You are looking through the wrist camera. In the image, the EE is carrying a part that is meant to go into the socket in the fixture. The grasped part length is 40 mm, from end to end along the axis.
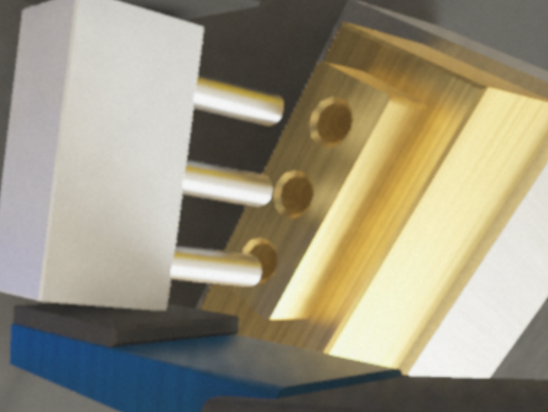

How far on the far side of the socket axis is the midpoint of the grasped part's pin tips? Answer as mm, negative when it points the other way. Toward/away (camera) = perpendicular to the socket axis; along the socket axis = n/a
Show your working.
Leading end at [260, 190], socket at [293, 194]
Gap along the axis ≈ 7.4 mm
Pushed straight in, it lands at [292, 193]
Its miss has a component of 1.2 px away from the camera
Scale that way ≈ 5.37 px/mm
Offset = 1.2 / 5.37 = 0.2 mm
=> 0.2
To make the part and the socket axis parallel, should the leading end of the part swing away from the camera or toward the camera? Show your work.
If it were straight, the part would be seen about 40° from end-on
It's seen about 45° from end-on
Its back end leans 45 - 40 = 5° away from the camera, so its leading end points toward the camera
=> away
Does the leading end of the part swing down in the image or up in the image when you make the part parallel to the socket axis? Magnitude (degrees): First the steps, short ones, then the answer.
Leading end at [260, 190]
30 mm back along its center line: [96, 160]
If it were straight, that would be at [105, 175]
The difference has a component of 13.8 px up in the image
At about 7.76 px/mm, that's 13.8 / 7.76 = 1.8 mm
Its back end leans asin(1.8 / 30) = 3° that way, so its leading end points down in the image
=> up, 3 degrees
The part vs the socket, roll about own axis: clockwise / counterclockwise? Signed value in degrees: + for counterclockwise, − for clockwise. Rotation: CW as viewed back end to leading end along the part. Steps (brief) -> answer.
Across its leading end, its midline runs from [247, 284] to [273, 95]
Matched to the socket, that would run from [218, 270] to [306, 102]
So it's rolled about 27° counterclockwise
=> 27
